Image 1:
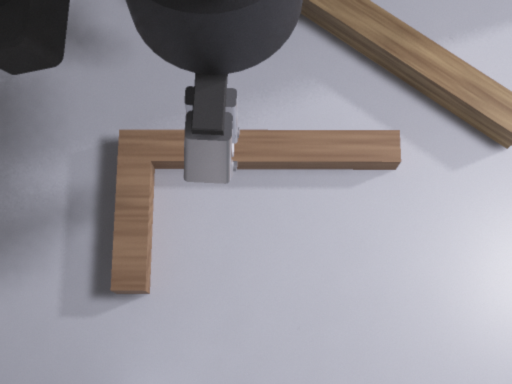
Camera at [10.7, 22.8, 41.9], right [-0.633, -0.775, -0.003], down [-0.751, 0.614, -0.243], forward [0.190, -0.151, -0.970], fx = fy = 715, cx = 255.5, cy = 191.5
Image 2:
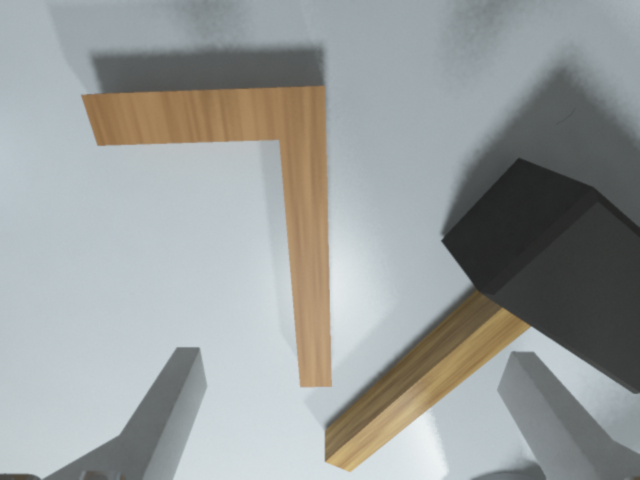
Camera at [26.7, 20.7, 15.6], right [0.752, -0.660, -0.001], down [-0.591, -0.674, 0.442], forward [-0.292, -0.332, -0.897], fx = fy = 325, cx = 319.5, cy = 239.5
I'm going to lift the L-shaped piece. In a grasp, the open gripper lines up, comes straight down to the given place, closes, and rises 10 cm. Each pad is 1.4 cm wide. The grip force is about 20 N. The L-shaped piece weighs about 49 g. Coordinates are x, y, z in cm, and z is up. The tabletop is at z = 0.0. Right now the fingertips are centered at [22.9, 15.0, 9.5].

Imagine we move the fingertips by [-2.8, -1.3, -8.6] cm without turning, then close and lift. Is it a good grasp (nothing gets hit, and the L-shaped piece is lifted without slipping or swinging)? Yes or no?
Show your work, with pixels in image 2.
Open fingertips: [241, 278] and [386, 280]
Their height above the table: 0.9 cm
Way in: clear.
The fingers overlap it by 0.9 cm from their tips.
Width at the pads: 1.9 cm
Once gripped, the pads press on it head-on.
Weight: about 49 g
Center of mass: [277, 222], 3.6 cm horizontally from the middle of where it's gripped
The pads can hold that.
Answer: Yes

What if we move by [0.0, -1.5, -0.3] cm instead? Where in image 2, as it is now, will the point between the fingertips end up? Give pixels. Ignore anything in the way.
[385, 389]

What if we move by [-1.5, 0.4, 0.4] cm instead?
[302, 401]

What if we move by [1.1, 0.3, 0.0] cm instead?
[380, 342]

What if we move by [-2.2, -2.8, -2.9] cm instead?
[348, 374]

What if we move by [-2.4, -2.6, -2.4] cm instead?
[341, 385]

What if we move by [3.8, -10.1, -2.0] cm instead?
[590, 423]

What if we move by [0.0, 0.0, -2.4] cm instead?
[347, 311]

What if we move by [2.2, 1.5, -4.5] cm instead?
[366, 213]
